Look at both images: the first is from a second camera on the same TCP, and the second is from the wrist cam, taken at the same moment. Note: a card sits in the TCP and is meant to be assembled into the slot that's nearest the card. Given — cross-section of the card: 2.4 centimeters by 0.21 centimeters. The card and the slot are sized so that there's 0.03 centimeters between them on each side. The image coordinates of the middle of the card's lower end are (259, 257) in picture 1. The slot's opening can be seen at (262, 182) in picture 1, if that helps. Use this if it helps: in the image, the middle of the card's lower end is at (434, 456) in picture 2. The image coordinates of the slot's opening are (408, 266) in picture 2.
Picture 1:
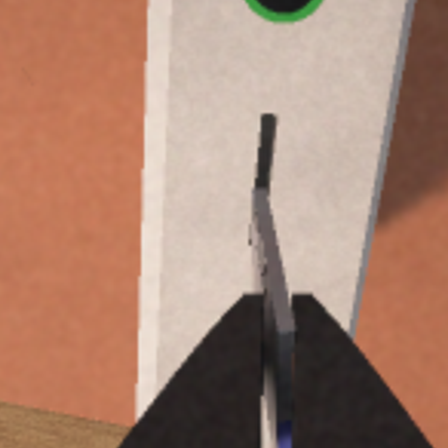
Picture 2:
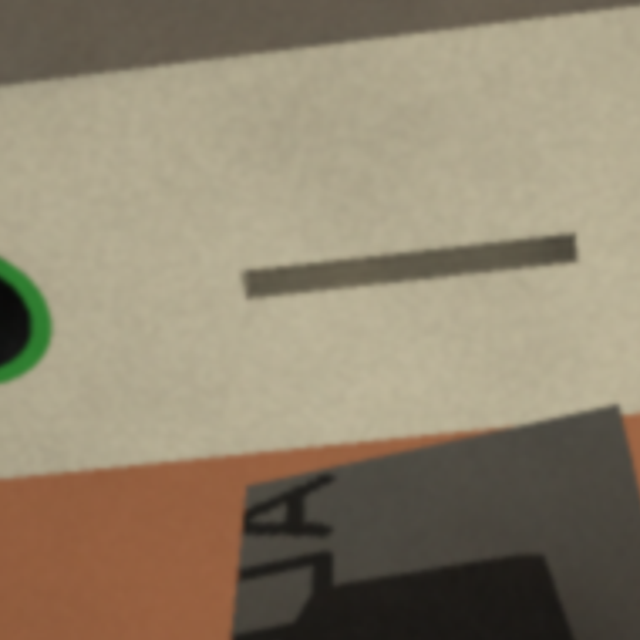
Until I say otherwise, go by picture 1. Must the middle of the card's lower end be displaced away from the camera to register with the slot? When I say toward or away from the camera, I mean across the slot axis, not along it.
No
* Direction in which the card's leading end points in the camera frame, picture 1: [-0.12, -0.60, 0.79]
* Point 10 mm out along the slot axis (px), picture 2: (405, 353)
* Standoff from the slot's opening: 20.7 mm
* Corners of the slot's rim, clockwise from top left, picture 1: (261, 113), (278, 114), (263, 246), (248, 245)
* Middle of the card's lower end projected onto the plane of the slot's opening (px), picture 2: (435, 263)
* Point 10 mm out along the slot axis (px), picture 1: (261, 211)
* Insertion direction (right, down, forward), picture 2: [0.00, -0.64, 0.77]
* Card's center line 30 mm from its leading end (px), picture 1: (283, 395)
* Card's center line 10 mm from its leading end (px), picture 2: (440, 555)
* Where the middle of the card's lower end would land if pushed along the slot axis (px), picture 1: (261, 193)
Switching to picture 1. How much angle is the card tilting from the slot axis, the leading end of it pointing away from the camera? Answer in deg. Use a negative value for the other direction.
-4
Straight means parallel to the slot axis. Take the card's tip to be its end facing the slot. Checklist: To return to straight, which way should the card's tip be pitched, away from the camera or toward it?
The tip should be pitched 4° away from the camera.
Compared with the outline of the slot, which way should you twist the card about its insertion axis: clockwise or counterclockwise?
Twist it clockwise.
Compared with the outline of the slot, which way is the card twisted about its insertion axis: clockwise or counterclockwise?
It's twisted counterclockwise.
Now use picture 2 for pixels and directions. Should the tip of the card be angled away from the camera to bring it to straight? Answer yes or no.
no
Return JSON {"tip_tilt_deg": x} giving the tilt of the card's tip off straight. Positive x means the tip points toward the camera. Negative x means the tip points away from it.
{"tip_tilt_deg": -8}
